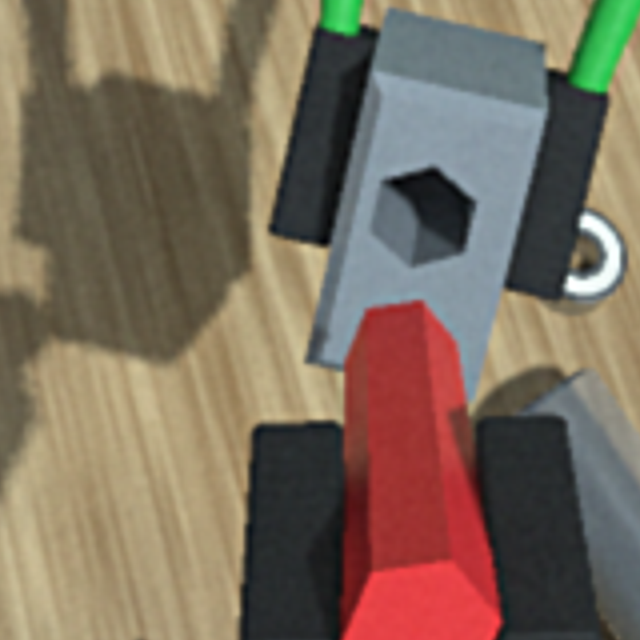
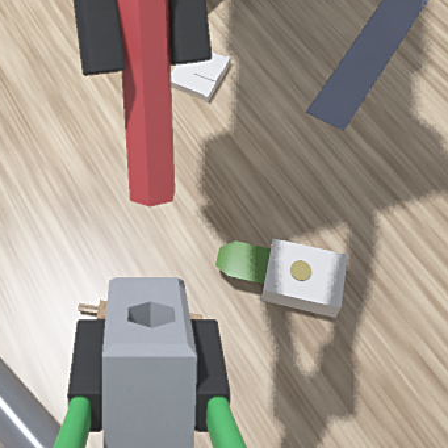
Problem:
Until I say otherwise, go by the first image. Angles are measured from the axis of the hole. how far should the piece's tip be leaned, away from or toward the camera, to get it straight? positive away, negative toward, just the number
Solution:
-8°

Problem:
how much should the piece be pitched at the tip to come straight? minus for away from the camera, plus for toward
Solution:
+8°

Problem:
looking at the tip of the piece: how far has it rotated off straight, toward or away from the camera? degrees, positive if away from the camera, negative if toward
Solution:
+8°

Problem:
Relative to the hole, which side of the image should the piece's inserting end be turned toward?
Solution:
Right

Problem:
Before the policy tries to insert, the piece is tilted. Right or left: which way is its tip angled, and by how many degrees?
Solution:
Left, 4 degrees

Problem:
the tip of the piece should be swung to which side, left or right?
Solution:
right

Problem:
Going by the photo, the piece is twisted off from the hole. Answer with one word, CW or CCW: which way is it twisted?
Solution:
CW

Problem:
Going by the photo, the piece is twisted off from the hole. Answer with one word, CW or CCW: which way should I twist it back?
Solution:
CCW

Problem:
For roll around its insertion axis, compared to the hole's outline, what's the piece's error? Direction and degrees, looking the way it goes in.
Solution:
Clockwise 9°

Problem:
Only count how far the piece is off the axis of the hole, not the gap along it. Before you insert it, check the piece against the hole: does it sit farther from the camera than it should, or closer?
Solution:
Farther
